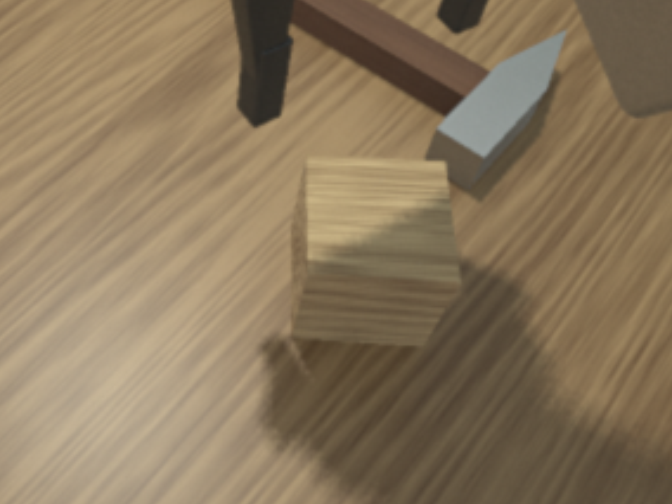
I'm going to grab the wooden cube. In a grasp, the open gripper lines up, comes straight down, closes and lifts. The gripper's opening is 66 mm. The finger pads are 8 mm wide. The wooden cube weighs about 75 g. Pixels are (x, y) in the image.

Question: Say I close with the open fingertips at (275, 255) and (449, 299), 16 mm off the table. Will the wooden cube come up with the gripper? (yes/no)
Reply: yes
